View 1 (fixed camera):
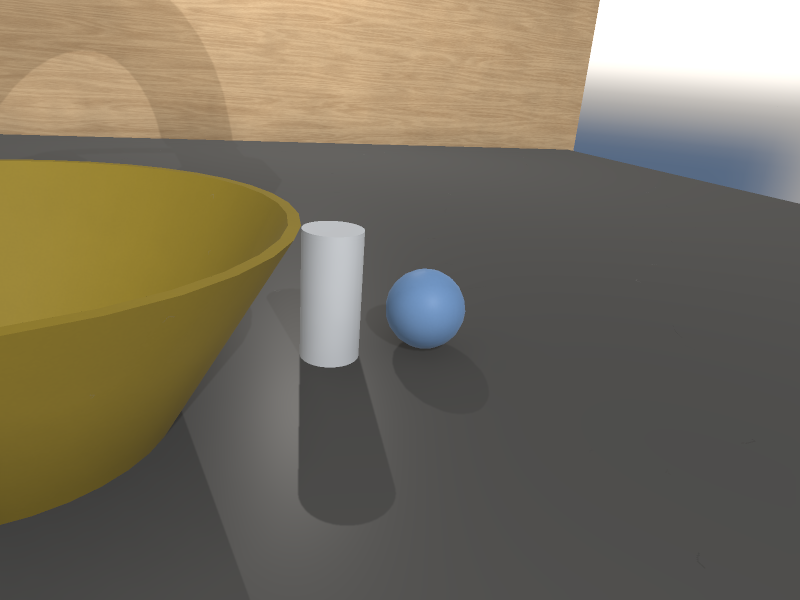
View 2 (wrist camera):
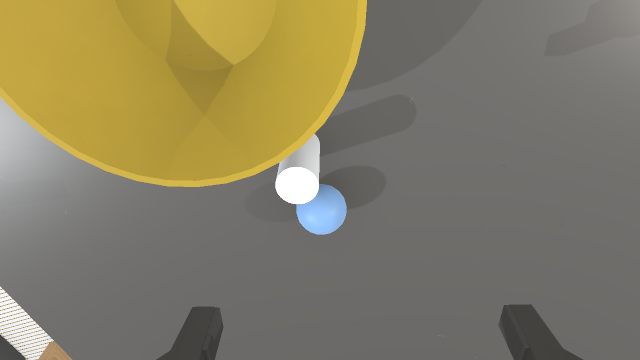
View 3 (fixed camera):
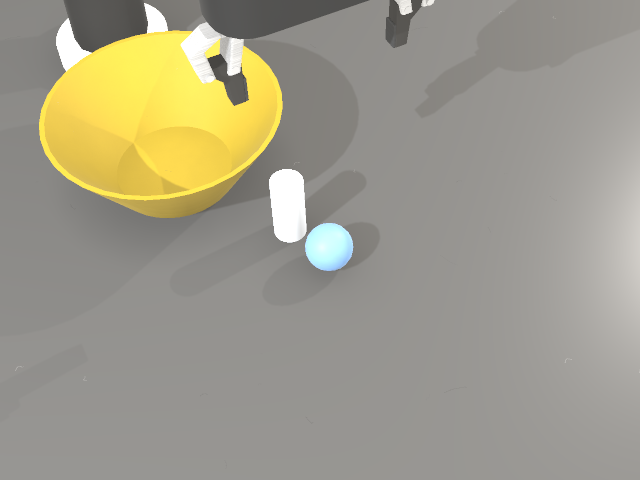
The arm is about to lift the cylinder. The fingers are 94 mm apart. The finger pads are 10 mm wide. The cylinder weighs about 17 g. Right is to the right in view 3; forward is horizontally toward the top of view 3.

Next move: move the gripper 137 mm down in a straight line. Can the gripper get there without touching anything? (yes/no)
no
